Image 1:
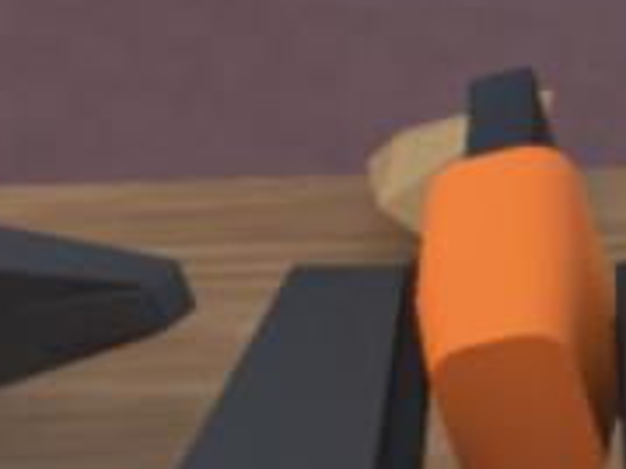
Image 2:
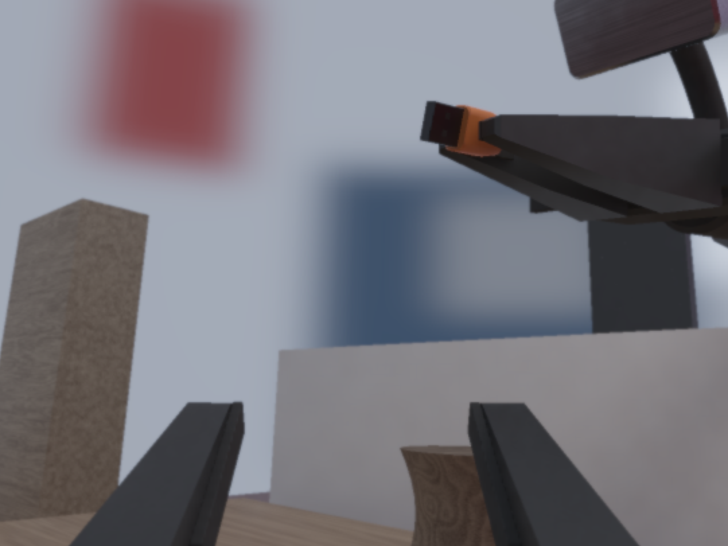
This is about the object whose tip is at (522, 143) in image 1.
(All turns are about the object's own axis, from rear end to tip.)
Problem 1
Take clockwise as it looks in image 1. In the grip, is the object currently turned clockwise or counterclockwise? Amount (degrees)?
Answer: counterclockwise, 15.1°

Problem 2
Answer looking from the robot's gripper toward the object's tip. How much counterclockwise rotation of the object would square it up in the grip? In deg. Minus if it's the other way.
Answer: -15.1

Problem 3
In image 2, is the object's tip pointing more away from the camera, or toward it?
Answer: toward

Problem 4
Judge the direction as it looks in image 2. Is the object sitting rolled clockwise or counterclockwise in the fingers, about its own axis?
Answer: clockwise
